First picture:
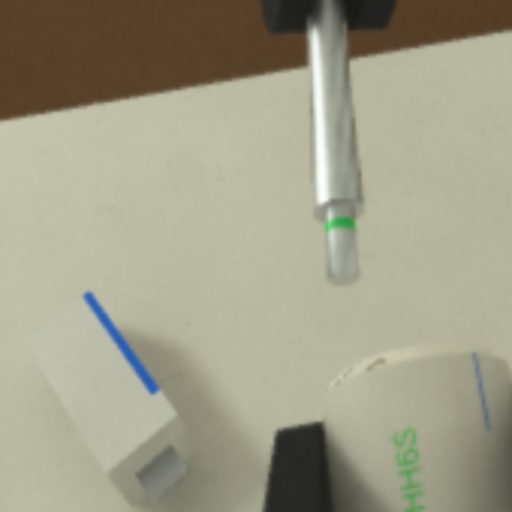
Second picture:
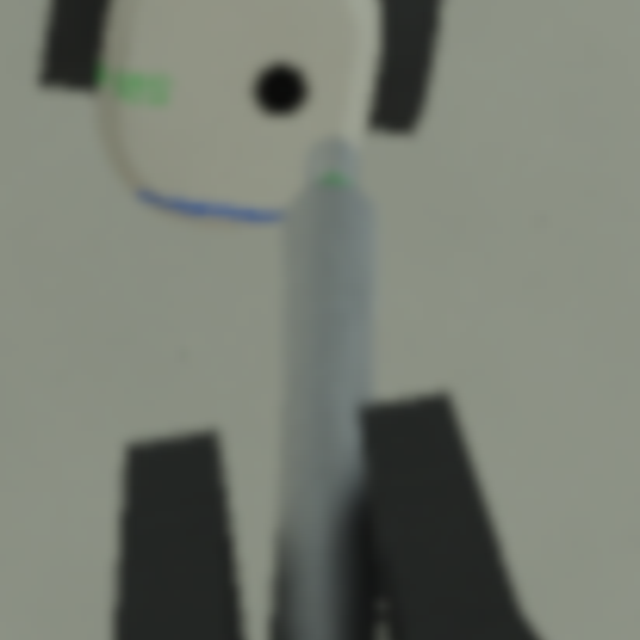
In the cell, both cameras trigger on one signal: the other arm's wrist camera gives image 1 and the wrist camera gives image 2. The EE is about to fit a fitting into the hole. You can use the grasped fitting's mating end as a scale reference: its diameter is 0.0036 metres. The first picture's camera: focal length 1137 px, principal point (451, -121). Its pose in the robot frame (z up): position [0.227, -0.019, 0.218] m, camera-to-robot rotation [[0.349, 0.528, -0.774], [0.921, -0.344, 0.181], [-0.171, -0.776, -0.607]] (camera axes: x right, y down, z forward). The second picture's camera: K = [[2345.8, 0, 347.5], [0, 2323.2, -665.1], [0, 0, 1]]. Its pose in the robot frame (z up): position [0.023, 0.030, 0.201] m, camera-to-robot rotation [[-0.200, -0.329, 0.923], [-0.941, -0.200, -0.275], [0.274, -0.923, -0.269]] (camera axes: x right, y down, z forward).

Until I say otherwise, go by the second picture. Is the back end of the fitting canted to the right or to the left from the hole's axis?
left
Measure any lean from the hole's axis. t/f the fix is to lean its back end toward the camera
true
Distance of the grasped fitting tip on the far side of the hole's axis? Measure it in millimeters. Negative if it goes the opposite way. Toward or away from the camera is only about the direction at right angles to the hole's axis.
+0.6
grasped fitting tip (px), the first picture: (343, 279)
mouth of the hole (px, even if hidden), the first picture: (386, 384)
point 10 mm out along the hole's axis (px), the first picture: (374, 290)
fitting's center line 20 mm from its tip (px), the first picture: (333, 126)
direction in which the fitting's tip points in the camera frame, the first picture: [0.13, 0.70, -0.70]
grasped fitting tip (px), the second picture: (333, 160)
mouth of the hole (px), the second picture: (280, 90)
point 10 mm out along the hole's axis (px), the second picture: (284, 146)
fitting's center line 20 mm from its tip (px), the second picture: (329, 328)
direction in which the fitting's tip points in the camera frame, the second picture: [0.00, -0.14, 0.99]
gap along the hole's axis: 11.8 mm
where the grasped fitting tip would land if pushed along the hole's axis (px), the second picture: (325, 93)
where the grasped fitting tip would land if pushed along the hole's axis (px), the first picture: (356, 389)
